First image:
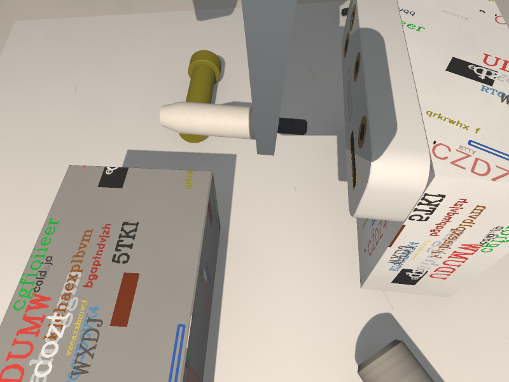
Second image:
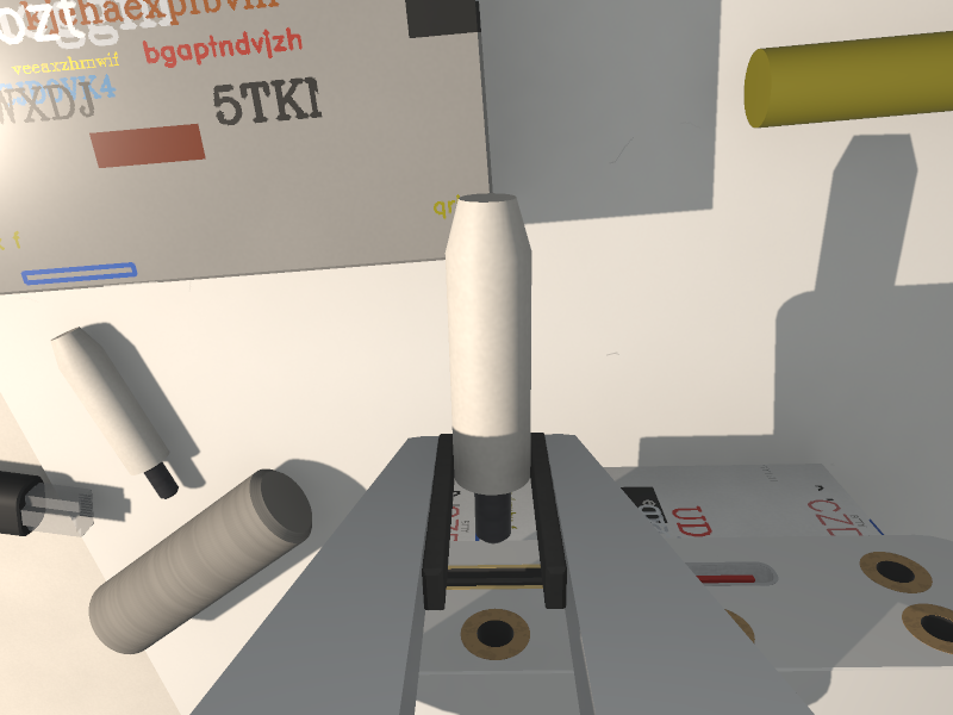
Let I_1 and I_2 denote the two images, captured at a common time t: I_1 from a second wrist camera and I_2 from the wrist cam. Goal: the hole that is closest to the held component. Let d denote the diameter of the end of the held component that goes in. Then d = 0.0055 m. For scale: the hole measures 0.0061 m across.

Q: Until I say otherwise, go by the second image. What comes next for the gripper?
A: It's lined up and straight, so push it straight in.
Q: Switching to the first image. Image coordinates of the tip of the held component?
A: (306, 127)
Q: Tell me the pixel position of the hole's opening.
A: (362, 132)
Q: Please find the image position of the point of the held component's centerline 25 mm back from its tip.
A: (235, 121)
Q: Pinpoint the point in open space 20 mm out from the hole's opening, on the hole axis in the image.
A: (304, 127)
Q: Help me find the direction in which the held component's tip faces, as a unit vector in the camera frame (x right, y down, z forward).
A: [0.99, 0.09, -0.06]
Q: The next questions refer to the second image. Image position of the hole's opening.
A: (495, 633)
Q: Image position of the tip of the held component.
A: (493, 536)
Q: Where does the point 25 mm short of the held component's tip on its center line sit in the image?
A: (490, 387)
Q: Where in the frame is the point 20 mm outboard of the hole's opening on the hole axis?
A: (493, 531)
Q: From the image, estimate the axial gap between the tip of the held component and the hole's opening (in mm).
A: 19
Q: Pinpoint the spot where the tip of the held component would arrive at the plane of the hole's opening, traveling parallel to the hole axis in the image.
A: (495, 633)
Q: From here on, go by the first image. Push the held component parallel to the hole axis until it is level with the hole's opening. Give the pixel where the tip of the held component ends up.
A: (362, 132)
